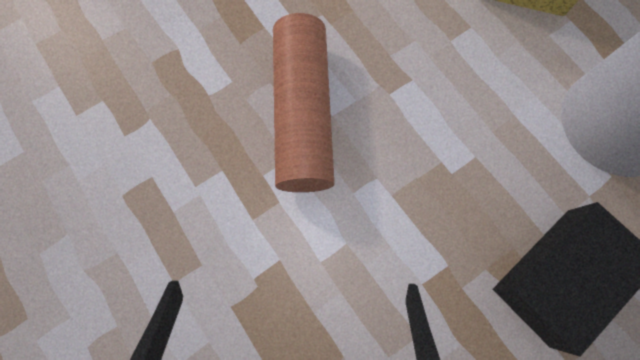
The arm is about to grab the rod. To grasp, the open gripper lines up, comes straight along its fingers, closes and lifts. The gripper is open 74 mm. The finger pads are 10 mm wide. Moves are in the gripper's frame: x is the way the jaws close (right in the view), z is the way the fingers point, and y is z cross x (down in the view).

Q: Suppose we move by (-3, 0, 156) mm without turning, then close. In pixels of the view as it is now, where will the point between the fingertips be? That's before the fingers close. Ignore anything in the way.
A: (305, 97)

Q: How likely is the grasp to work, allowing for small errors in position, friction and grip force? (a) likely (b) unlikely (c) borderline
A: a
